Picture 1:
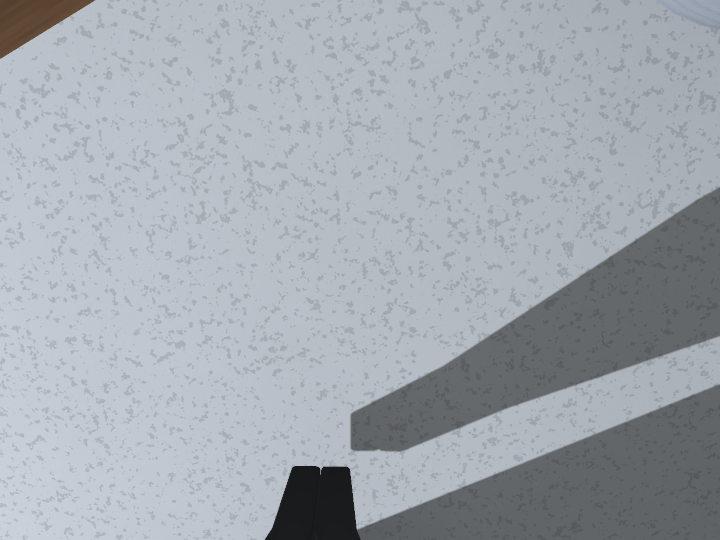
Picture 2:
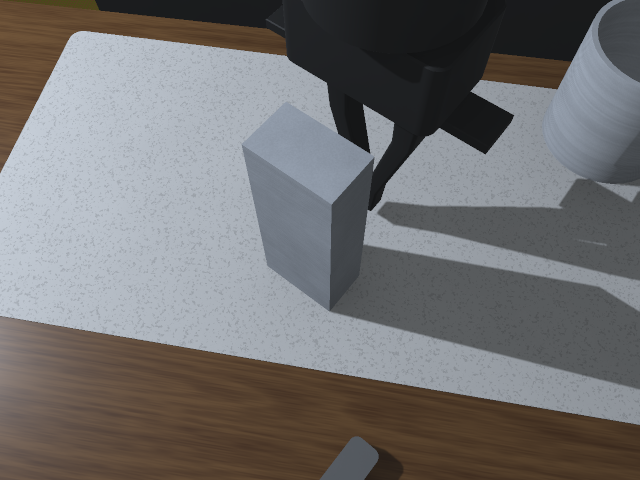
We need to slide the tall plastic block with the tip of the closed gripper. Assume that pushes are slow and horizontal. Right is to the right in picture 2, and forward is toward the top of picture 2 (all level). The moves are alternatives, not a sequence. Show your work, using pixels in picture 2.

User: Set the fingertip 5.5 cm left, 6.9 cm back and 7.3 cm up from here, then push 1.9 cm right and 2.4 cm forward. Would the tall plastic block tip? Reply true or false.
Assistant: Center of mass: (310, 221)
Path: (267, 244) to (307, 201)
The push is 8.6 cm up, and the edge of the base is 1.5 cm past the center of mass.
Tipping takes table friction over about 0.2, and most tables have more.
Answer: true

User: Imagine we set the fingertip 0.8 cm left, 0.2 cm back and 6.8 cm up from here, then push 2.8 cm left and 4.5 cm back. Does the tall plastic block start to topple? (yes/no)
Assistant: Center of mass: (310, 221)
Path: (359, 136) to (306, 208)
The push is 8.1 cm up, and the edge of the base is 1.5 cm past the center of mass.
Tipping takes table friction over about 0.2, and most tables have more.
Answer: yes
